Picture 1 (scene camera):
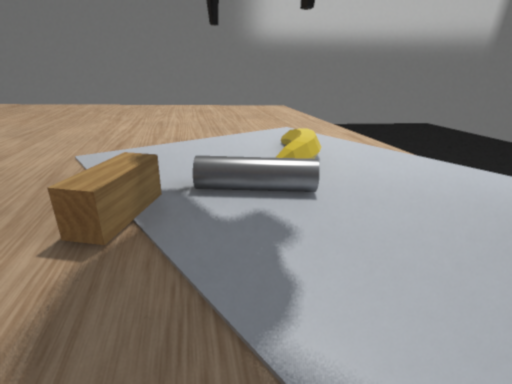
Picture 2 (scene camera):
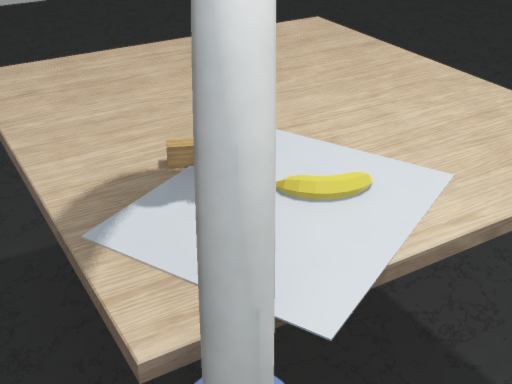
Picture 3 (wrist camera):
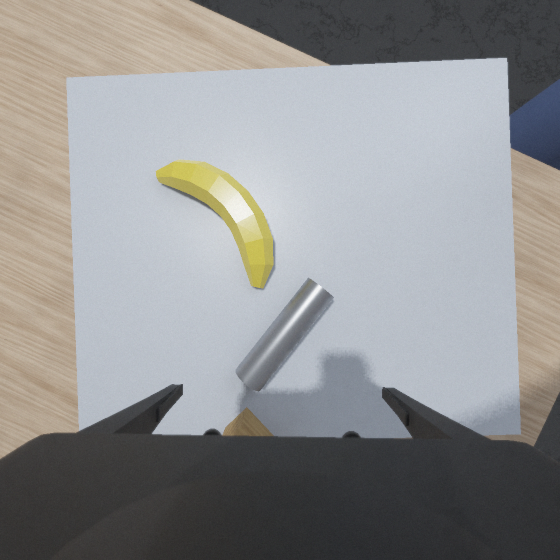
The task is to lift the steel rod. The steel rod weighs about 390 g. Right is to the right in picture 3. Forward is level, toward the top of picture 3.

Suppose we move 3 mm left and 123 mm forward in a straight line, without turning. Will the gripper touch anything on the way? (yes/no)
no
